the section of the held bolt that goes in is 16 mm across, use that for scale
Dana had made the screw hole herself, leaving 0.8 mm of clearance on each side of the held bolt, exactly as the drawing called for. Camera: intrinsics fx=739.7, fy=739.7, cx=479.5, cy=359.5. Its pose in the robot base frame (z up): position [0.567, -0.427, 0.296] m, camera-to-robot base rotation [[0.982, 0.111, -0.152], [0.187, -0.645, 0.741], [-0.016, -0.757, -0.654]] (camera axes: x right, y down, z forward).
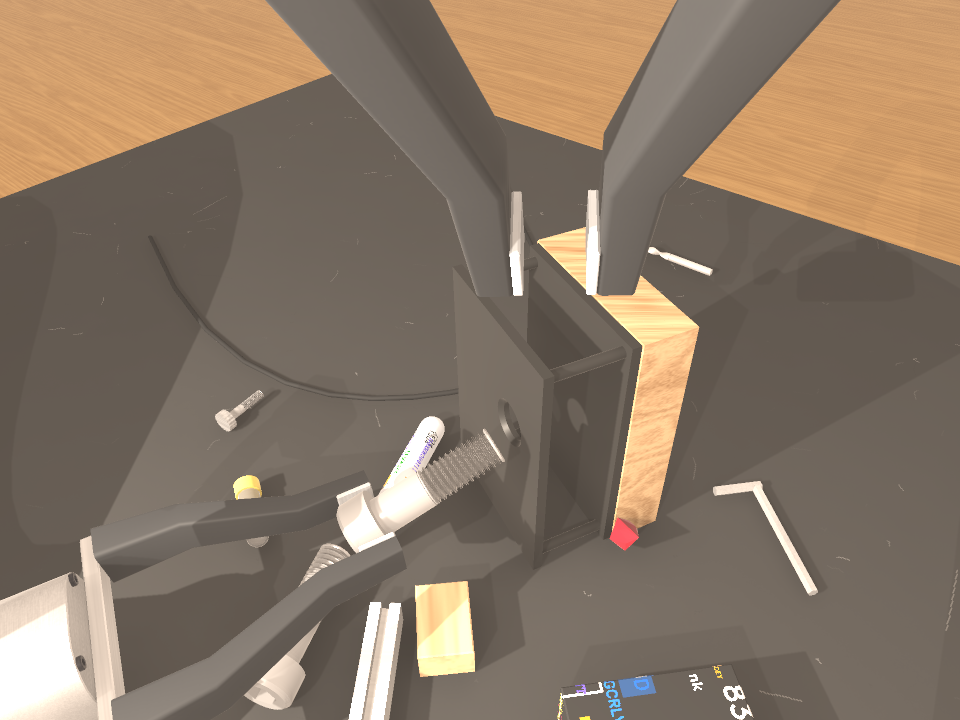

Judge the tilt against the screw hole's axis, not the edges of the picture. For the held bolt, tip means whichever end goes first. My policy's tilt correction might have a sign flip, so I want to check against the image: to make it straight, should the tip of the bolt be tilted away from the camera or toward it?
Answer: The tip should be tilted away from the camera.
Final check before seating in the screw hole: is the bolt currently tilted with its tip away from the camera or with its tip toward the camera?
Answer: It is tilted with its tip 18° toward the camera.
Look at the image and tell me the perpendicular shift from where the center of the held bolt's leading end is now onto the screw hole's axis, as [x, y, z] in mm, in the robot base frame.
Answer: [-7.5, 10.3, -5.2]
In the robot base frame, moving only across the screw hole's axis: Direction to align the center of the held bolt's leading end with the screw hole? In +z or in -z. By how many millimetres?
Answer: -z, 5 mm
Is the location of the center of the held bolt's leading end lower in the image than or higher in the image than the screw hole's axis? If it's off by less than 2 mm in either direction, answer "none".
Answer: Lower
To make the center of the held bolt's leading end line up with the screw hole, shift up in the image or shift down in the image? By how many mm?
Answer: Up, 6 mm
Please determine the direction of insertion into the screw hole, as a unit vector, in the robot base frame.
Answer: [0.81, 0.59, 0.00]
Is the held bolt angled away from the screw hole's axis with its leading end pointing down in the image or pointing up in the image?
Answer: Up
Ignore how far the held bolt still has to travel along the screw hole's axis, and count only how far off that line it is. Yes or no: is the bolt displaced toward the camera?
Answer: Yes
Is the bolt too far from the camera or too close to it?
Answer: Too close to the camera, by 12 mm.
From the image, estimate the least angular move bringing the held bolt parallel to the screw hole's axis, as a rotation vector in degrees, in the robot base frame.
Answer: [-13, 18, 2]
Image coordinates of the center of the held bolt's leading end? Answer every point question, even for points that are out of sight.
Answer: x=495, y=444
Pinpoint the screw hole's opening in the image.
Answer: x=509, y=422
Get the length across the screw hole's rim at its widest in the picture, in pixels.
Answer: 42 px
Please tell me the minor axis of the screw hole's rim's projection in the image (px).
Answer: 14 px
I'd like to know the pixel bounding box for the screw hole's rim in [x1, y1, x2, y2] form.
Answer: [499, 402, 518, 442]
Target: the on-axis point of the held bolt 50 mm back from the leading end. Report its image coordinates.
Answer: x=388, y=512
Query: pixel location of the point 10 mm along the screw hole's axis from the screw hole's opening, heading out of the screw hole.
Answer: x=487, y=430
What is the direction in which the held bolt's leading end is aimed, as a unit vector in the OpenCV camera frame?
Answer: [0.85, -0.53, 0.03]
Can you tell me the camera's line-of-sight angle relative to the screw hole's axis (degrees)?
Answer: 71°
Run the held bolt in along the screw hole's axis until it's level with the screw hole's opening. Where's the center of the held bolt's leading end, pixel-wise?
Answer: x=523, y=434
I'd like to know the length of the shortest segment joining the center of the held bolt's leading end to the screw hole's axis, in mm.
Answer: 14 mm
